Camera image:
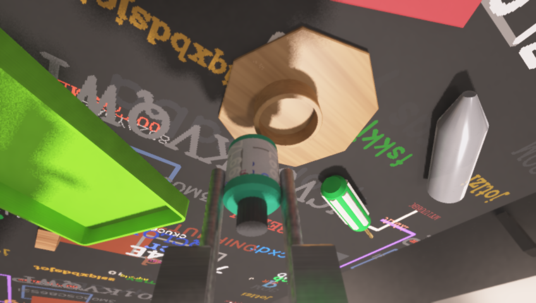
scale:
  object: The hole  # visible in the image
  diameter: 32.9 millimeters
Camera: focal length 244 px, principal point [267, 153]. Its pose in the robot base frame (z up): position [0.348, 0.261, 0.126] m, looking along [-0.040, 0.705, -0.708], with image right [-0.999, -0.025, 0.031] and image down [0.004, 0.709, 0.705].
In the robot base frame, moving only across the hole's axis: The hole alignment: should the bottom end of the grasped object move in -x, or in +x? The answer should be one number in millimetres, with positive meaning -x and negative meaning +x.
20
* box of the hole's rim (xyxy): [258, 98, 318, 145]
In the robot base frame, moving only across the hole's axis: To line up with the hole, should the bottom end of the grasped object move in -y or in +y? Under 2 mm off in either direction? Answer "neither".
-y
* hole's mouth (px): [288, 124]
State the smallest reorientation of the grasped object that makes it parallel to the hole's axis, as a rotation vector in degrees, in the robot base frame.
[0, 0, 0]
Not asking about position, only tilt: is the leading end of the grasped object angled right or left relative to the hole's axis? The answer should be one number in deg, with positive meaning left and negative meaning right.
0.0
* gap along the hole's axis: 8 mm
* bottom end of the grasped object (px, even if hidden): [253, 149]
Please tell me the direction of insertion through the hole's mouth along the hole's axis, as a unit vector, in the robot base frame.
[0.00, 0.00, -1.00]
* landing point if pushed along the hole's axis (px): [253, 140]
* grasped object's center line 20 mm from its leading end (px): [252, 177]
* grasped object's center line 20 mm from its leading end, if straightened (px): [252, 177]
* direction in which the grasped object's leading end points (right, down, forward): [-0.03, -0.71, 0.71]
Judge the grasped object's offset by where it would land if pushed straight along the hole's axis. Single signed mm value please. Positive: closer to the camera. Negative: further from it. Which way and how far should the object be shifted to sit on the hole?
11
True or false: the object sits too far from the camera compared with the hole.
True
